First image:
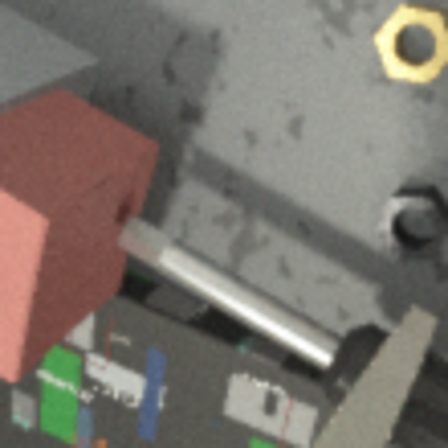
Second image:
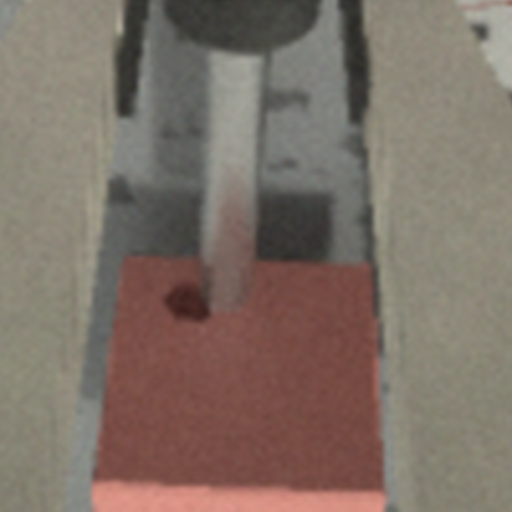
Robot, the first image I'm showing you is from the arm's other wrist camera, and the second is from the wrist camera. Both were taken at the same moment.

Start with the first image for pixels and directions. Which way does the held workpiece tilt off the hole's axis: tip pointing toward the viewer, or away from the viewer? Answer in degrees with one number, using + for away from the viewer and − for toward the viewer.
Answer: -1
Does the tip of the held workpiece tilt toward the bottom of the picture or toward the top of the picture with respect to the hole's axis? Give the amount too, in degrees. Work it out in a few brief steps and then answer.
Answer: Tip at [126, 229]
50 mm back along its center line: [343, 359]
If it were straight, that would be at [346, 354]
The difference has a component of 5.7 px toward the bottom of the picture
At about 5.33 px/mm, that's 5.7 / 5.33 = 1.1 mm
Its tail end leans asin(1.1 / 50) = 1° that way, so its tip points toward the top of the picture
Answer: Up, 1°
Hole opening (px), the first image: [126, 207]
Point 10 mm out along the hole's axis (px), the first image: [168, 231]
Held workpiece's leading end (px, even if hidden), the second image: [224, 296]
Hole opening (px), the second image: [192, 301]
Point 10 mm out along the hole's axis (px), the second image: [191, 255]
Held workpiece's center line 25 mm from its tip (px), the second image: [231, 171]
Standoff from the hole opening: 1.4 mm
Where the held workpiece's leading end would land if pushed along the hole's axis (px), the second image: [224, 302]
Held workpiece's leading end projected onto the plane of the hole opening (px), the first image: [121, 226]
